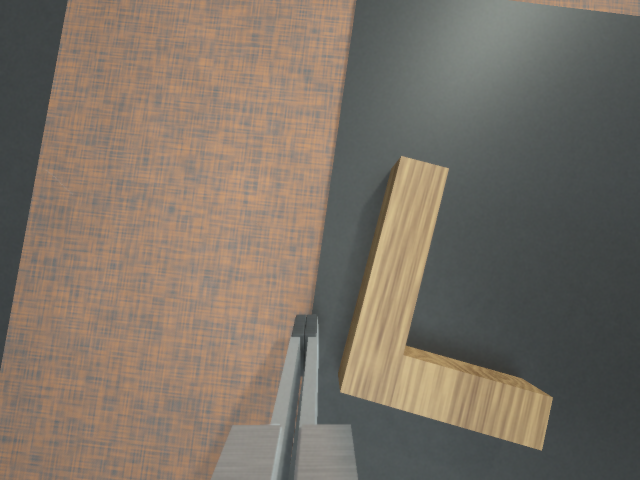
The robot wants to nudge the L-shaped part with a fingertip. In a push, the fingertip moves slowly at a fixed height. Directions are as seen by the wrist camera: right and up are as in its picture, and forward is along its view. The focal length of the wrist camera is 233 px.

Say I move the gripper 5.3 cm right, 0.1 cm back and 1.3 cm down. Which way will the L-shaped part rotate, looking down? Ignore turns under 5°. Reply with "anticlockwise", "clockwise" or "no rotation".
anticlockwise

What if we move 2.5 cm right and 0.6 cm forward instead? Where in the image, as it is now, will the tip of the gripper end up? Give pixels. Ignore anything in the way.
[346, 328]
